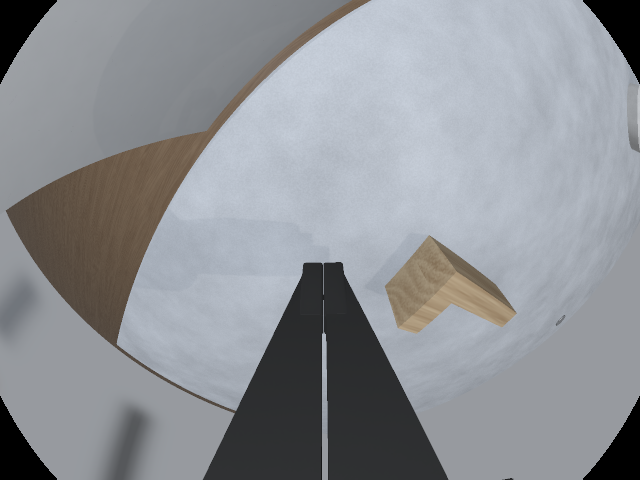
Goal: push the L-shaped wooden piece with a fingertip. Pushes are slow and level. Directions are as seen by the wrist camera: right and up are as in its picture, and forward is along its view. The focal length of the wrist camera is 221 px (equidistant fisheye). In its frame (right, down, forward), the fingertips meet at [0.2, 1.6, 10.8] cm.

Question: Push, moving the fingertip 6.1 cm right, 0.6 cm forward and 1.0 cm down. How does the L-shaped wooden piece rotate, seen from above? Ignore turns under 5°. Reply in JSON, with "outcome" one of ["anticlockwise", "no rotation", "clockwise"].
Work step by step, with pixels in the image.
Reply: The push goes from [323, 272] to [429, 285].
In the image, it goes mostly right.
The center of mass is at [462, 289].
The push's line passes through the center of mass.
Pushing right, through the center of mass, slides it with almost no turn.
Answer: {"outcome": "no rotation"}
